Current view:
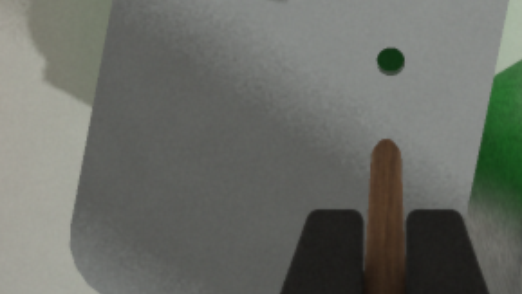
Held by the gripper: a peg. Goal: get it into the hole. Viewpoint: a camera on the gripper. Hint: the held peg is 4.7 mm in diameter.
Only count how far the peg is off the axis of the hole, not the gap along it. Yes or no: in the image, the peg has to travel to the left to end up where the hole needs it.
No
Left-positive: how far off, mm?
1.0 mm
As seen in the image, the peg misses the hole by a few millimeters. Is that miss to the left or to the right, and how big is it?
To the left, 1.0 mm
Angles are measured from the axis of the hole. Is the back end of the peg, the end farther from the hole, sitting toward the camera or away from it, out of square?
Toward the camera
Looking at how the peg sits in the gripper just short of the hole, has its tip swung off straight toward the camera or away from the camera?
Its tip has swung 4° away from the camera.
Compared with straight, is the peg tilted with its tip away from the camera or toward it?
It's tilted with its tip away from the camera.
